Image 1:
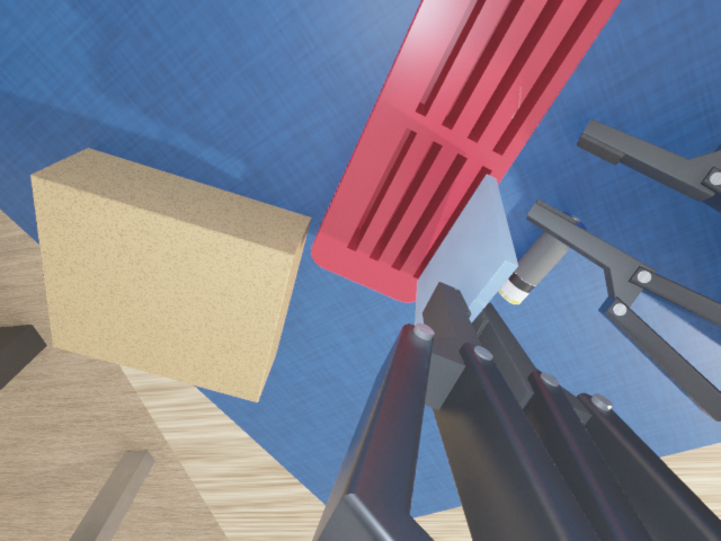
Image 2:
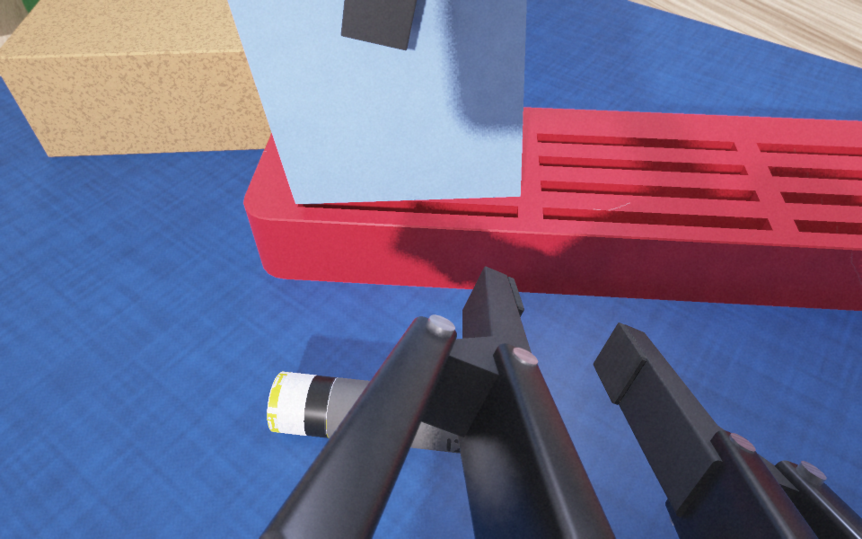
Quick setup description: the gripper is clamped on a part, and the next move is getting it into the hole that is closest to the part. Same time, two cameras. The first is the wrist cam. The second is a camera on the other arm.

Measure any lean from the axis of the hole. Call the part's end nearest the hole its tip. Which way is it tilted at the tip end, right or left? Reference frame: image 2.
right
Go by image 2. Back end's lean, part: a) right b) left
b
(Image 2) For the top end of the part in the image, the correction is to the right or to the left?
right
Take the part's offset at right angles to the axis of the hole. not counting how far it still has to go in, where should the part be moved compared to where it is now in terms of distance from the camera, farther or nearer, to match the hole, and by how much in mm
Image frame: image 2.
farther, 1.3 mm
